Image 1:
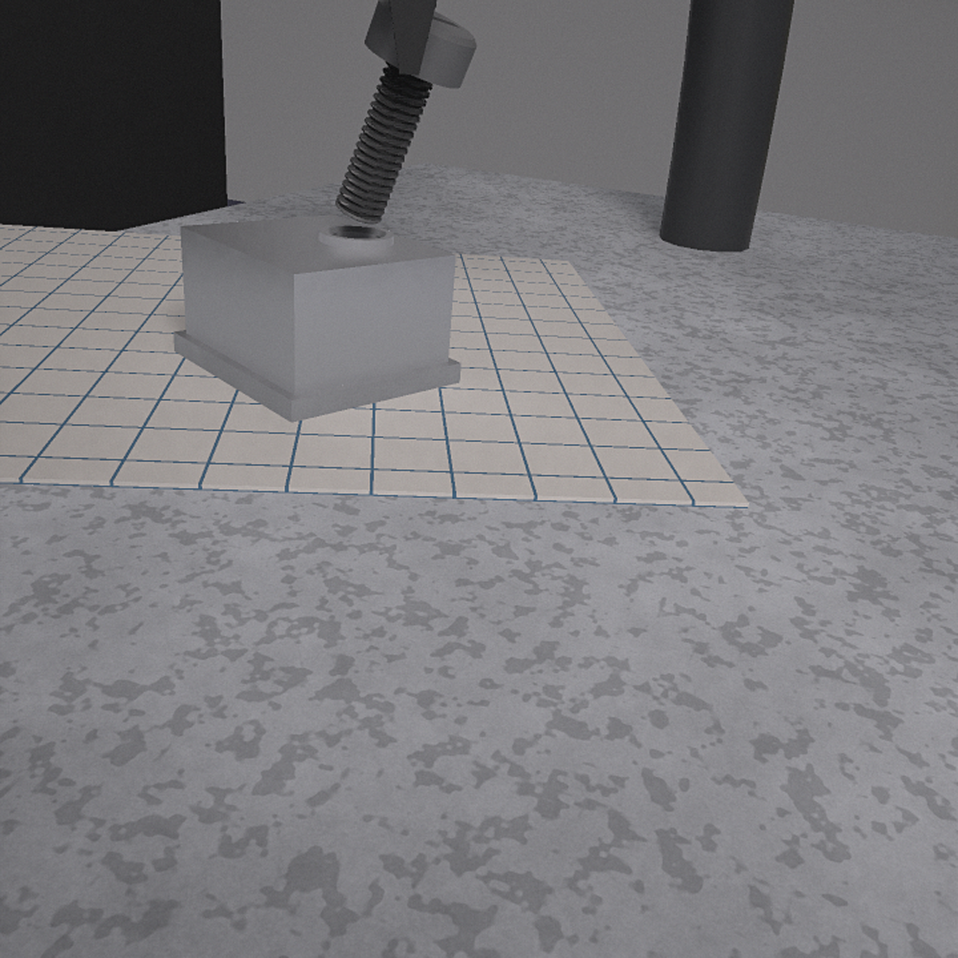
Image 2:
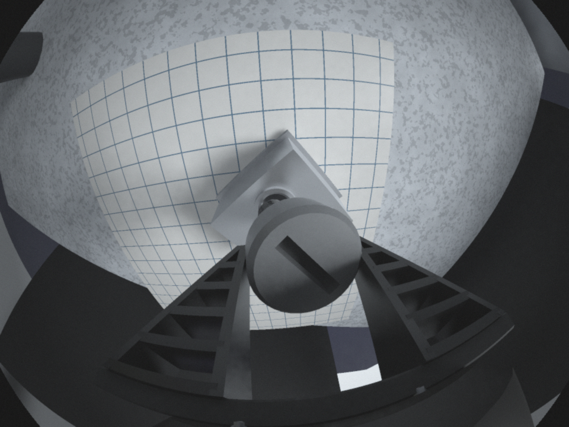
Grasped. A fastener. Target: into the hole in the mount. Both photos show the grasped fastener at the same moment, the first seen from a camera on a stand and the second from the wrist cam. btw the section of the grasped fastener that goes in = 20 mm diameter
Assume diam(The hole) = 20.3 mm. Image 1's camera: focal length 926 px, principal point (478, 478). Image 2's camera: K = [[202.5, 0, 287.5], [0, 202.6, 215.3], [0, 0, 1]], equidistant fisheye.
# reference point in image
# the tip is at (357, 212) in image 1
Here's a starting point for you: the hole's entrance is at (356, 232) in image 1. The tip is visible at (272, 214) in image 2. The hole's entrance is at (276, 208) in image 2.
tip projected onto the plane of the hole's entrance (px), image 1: (357, 231)
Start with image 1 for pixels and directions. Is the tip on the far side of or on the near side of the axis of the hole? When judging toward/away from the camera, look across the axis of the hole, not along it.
far side
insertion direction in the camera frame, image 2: [-0.08, -0.53, 0.84]
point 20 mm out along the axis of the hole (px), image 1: (357, 180)
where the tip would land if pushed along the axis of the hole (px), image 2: (272, 208)
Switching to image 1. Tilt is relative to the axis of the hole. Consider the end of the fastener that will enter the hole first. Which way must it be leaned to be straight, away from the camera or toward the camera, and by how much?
Toward the camera, 10°
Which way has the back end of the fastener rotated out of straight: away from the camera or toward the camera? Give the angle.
Toward the camera, 10°
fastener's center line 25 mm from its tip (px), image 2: (279, 223)
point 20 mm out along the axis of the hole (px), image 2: (277, 225)
